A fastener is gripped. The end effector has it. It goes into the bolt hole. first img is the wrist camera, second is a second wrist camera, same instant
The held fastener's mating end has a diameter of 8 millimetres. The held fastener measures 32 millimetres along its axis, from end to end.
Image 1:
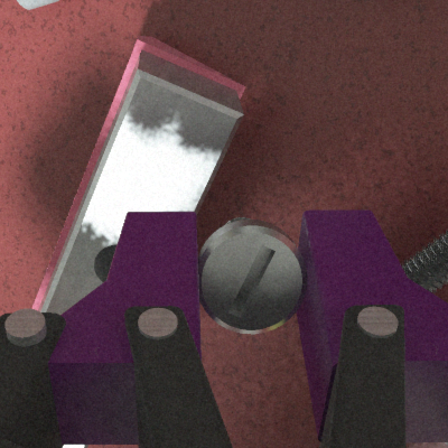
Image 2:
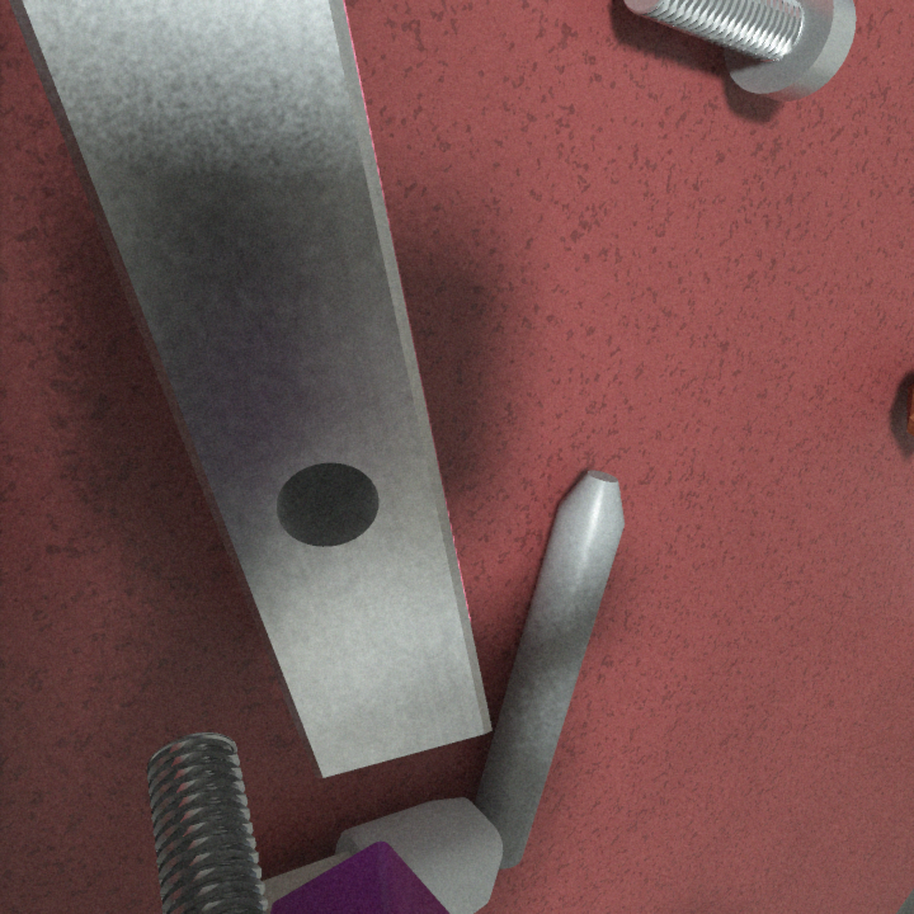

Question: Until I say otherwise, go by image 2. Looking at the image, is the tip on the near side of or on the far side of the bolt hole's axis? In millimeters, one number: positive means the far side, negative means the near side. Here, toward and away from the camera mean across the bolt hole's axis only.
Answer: 21.1

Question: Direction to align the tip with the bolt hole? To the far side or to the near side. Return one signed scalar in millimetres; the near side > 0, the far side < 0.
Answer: 21.1

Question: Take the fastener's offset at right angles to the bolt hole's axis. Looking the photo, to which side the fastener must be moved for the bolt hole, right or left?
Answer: Right

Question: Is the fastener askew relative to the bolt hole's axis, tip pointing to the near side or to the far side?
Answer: near side

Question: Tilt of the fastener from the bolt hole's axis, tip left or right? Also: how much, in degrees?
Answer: 10° left

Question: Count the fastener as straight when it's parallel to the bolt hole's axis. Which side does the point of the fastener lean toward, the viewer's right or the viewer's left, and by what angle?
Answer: The viewer's left, 10°
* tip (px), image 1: (241, 238)
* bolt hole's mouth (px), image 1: (117, 266)
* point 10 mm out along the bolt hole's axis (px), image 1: (113, 290)
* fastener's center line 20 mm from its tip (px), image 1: (247, 263)
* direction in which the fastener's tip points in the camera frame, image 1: [0.04, -0.22, 0.97]
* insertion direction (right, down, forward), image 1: [-0.01, -0.44, 0.90]
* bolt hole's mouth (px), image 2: (328, 505)
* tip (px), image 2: (192, 756)
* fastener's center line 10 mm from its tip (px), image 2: (208, 864)
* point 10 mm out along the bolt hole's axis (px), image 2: (338, 579)
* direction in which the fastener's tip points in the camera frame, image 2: [-0.34, -0.63, 0.69]
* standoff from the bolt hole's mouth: 8.0 mm
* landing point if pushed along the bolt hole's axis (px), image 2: (196, 690)
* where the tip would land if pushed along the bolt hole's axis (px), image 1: (238, 221)
